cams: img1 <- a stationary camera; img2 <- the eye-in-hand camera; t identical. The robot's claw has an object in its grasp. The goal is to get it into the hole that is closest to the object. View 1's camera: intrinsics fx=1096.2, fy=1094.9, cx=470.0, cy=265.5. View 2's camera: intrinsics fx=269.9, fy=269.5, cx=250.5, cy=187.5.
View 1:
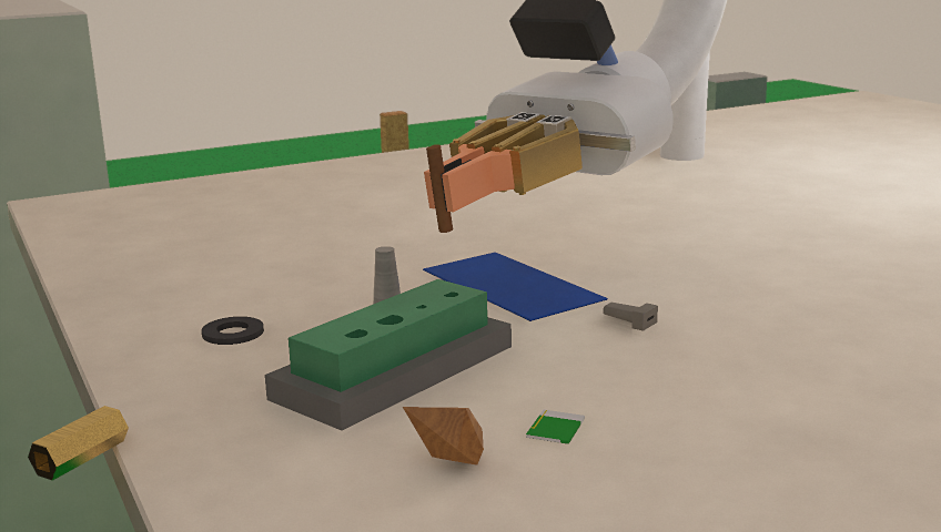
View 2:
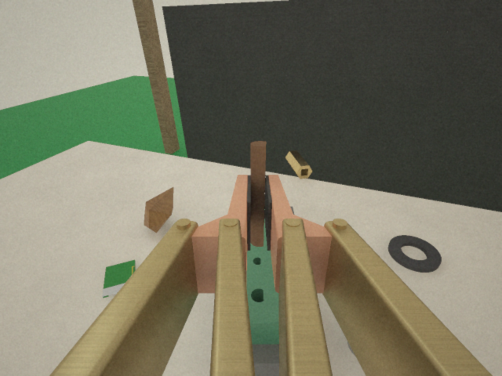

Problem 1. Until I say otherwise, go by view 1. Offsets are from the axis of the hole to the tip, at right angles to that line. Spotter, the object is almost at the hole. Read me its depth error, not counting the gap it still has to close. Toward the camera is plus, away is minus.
+1.1 mm

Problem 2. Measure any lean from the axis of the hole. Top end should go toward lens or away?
away

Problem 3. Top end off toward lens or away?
toward

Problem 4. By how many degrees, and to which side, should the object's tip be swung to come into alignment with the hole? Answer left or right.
6 degrees, left

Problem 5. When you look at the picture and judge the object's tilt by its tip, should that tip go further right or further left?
The tip should go further left.

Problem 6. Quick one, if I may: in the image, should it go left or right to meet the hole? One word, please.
right

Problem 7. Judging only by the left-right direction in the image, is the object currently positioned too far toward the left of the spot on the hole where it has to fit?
Yes
